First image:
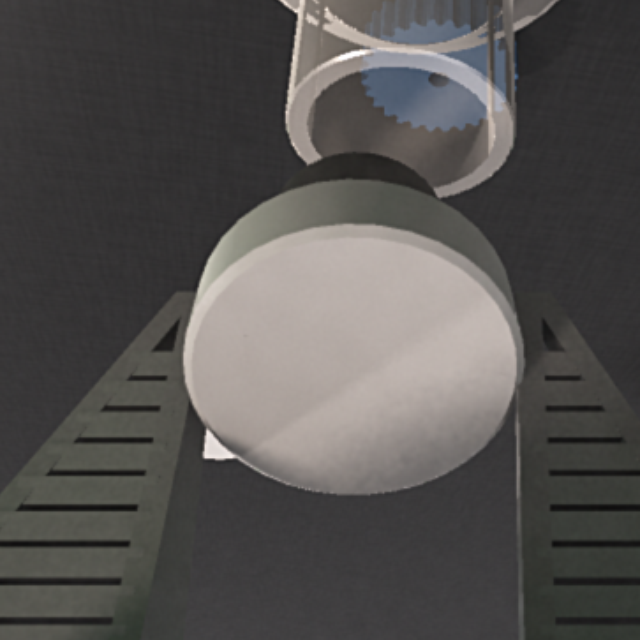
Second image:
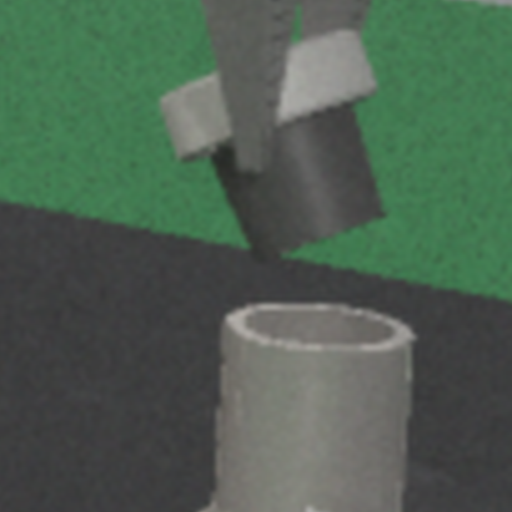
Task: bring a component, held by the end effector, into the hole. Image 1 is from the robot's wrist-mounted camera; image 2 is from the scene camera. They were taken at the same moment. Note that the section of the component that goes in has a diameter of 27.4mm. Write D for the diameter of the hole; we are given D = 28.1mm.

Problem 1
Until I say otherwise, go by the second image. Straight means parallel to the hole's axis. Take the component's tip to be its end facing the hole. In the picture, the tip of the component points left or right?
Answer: right
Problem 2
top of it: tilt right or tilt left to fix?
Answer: right
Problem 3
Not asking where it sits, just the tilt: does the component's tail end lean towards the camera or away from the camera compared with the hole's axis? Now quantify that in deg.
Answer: Away, 13°
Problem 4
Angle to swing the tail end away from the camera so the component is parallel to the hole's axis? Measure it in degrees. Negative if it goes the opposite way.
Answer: -13
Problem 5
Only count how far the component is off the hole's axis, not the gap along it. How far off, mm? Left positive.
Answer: 0.6 mm
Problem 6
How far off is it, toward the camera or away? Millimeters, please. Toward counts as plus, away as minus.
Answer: +5.4 mm
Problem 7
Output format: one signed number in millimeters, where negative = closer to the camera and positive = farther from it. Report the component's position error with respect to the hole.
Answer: -5.4
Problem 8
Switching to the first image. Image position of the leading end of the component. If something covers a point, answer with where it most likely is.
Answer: (359, 233)
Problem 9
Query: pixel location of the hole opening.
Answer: (401, 134)
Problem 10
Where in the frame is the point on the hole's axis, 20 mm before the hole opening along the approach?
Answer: (395, 245)
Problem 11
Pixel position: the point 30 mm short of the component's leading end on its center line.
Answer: (357, 358)
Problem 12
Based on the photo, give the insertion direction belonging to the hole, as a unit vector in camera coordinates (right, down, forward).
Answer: [0.00, -0.88, 0.47]
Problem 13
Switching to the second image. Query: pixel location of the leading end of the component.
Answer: (320, 239)
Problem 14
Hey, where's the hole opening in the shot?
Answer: (318, 326)
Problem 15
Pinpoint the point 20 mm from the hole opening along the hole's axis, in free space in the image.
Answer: (325, 219)
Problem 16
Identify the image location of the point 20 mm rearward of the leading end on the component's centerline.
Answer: (282, 135)
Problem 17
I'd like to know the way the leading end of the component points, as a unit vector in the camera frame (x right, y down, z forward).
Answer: [0.33, 0.93, -0.13]
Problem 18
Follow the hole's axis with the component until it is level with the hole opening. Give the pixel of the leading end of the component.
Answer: (314, 333)
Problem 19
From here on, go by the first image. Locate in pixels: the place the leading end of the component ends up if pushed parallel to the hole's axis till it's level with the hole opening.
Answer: (366, 137)
